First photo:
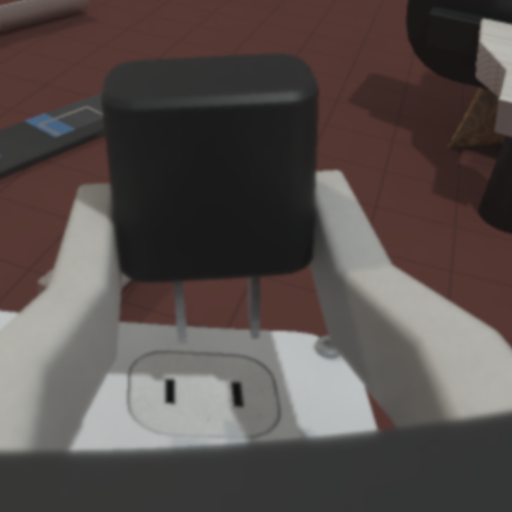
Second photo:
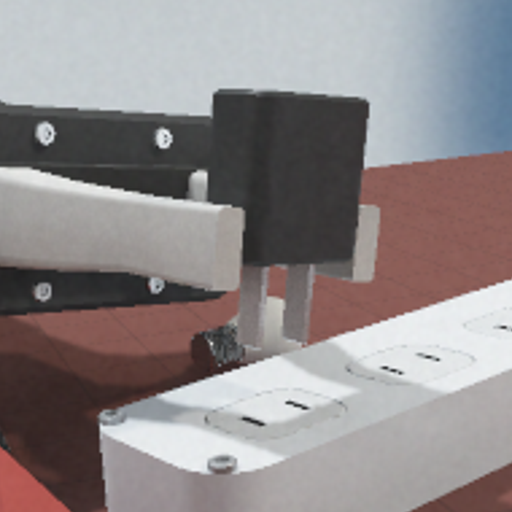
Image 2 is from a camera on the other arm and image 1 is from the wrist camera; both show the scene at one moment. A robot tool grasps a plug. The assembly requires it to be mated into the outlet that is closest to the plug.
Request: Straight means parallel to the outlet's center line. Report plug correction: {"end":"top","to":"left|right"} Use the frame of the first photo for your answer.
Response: {"end":"top","to":"right"}
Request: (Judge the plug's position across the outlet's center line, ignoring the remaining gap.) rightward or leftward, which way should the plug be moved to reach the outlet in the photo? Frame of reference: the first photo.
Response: leftward
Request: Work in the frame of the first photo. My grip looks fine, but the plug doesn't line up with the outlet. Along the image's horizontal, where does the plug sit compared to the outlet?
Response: To the right of it.
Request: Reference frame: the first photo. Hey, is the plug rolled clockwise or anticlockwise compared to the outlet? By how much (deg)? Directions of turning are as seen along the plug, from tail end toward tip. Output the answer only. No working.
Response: 0.0°
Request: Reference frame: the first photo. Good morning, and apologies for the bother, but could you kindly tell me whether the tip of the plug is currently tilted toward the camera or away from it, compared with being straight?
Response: Away
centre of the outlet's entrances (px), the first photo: (203, 392)
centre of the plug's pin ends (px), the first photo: (218, 330)
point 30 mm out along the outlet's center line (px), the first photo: (225, 266)
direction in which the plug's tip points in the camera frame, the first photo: [0.03, 0.91, 0.42]
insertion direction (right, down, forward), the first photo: [-0.12, 0.91, 0.41]
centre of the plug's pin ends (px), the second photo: (272, 344)
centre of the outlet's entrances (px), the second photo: (275, 413)
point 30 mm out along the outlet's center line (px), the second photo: (271, 273)
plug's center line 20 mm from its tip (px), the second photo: (280, 245)
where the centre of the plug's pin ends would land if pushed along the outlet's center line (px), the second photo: (274, 414)
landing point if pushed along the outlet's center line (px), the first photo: (207, 391)
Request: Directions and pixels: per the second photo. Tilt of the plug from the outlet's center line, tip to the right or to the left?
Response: left
